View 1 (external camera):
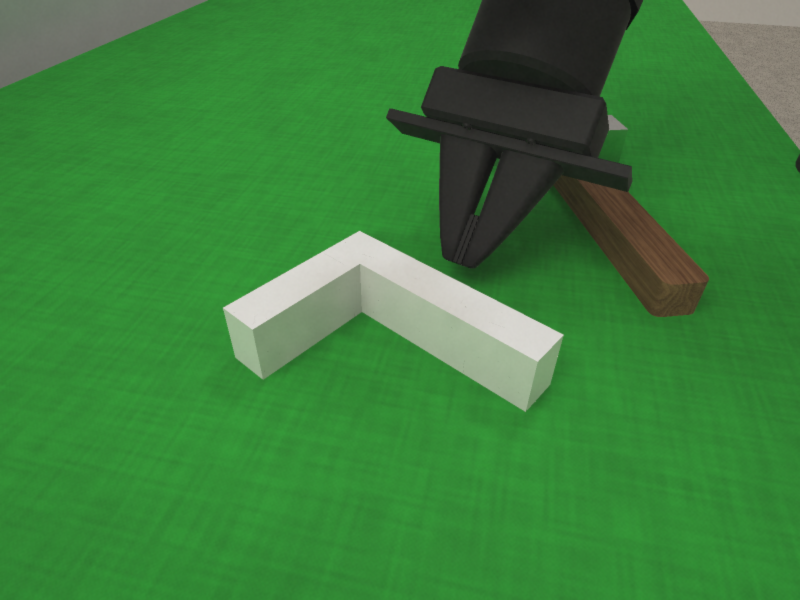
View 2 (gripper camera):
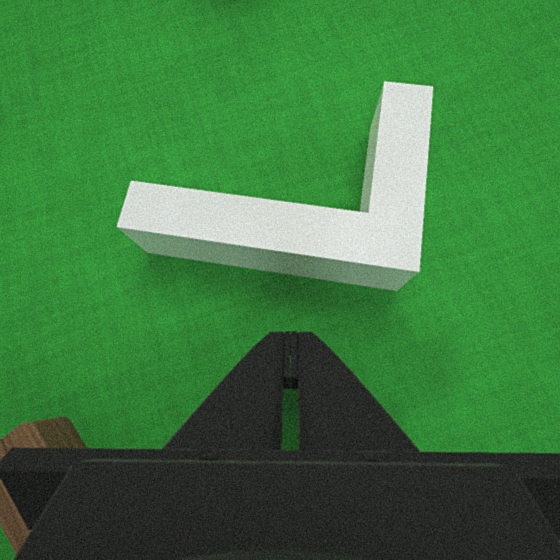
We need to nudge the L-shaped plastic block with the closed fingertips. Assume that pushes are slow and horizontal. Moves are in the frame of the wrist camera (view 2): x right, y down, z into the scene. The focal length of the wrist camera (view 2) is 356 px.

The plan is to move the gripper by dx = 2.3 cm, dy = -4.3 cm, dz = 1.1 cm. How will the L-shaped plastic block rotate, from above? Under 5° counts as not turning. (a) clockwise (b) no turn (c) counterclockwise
c
